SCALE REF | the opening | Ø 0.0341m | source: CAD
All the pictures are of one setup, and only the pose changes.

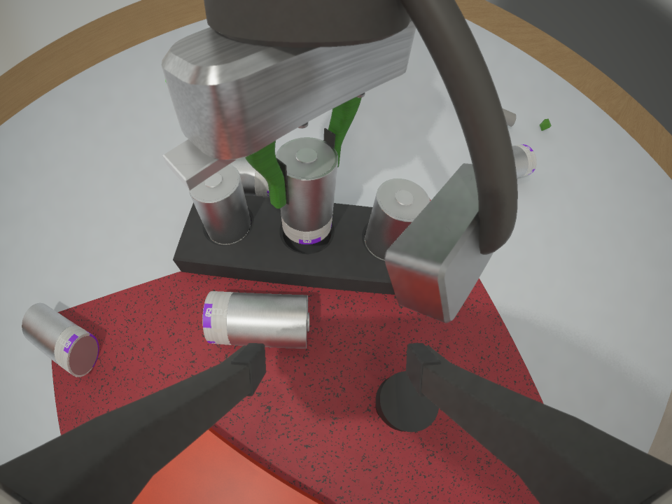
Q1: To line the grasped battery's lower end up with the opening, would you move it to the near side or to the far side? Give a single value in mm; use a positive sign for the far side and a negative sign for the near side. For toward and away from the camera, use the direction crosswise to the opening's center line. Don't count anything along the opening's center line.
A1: 0.0
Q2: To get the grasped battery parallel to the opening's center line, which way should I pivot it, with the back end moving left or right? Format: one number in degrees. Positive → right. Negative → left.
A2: 0
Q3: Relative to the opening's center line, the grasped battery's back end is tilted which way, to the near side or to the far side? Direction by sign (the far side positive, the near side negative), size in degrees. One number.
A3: 0
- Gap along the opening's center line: 8.0 mm

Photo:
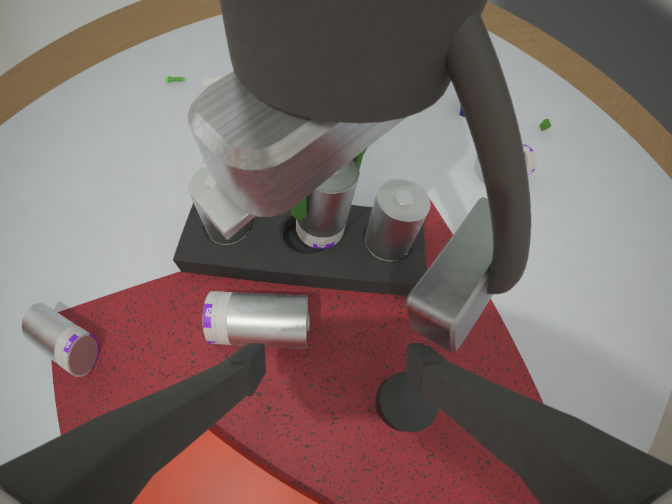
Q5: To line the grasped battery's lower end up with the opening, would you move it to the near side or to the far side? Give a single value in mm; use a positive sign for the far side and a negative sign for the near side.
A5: -1.2
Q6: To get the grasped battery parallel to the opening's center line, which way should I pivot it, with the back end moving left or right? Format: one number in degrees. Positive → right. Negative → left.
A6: -3
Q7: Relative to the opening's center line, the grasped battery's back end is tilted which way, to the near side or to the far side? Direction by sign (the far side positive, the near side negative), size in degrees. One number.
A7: -3
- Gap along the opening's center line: 1.9 mm

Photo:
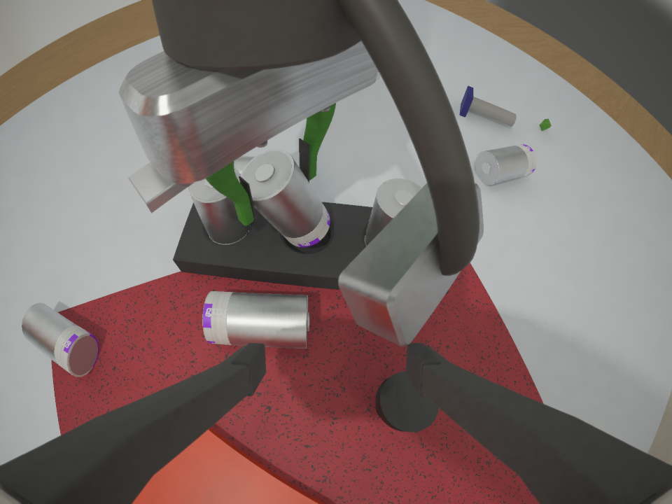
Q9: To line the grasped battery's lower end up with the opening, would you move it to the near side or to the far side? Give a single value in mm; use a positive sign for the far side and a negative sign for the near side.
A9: 0.0
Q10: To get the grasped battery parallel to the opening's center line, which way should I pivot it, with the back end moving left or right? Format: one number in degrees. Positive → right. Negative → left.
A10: 21
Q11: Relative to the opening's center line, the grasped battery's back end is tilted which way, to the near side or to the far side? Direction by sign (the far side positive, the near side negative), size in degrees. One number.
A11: -6
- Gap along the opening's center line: 6.7 mm

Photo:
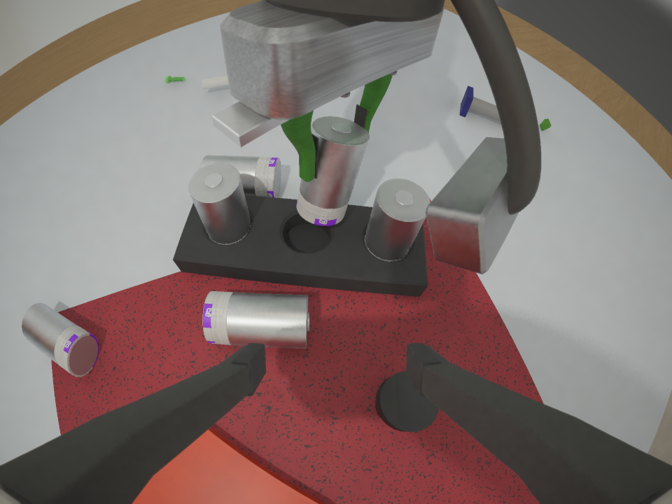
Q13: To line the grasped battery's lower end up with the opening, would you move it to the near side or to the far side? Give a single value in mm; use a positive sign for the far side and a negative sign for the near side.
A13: -8.9
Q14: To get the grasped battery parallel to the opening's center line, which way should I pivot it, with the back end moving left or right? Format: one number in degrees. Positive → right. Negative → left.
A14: -9
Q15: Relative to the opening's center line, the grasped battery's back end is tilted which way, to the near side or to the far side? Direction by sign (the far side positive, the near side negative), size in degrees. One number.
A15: 11
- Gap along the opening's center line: 13.2 mm

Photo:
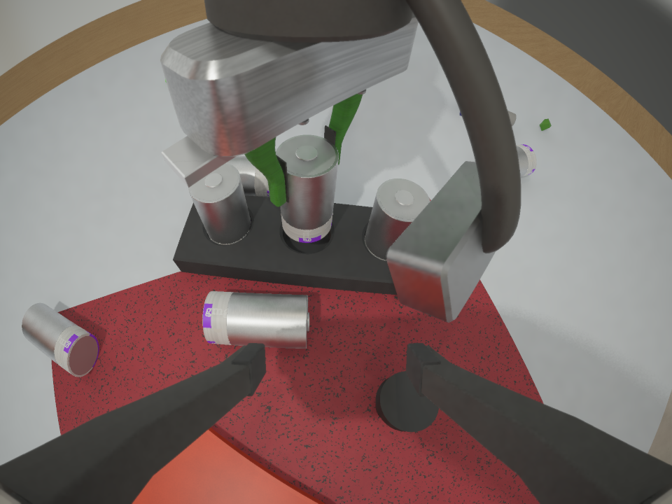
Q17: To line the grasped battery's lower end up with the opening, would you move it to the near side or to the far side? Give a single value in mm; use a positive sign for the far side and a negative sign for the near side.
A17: 0.0
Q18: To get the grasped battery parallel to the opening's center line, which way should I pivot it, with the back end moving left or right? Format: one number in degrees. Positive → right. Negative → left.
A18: 0
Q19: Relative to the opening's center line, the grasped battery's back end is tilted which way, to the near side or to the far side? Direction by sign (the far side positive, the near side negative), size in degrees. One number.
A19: 0
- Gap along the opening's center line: 10.0 mm

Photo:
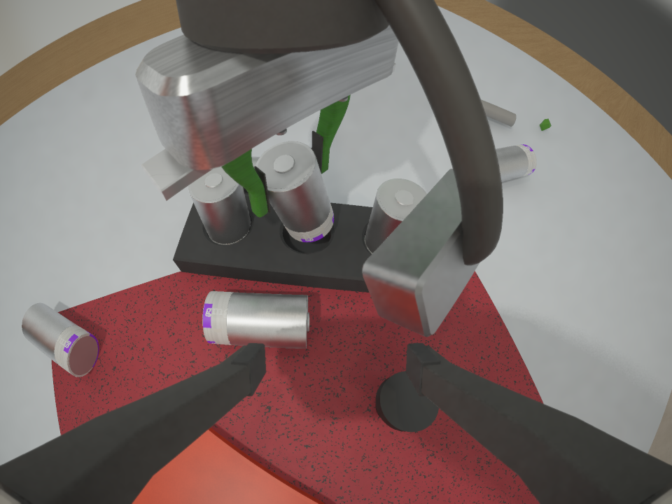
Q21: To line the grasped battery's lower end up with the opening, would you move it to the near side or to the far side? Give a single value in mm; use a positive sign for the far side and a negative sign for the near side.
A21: -1.9
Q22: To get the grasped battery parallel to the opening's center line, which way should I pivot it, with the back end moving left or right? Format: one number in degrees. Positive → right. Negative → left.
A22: 13
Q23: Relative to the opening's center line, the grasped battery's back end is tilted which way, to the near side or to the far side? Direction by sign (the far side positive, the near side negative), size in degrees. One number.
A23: -7
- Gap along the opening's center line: 9.6 mm
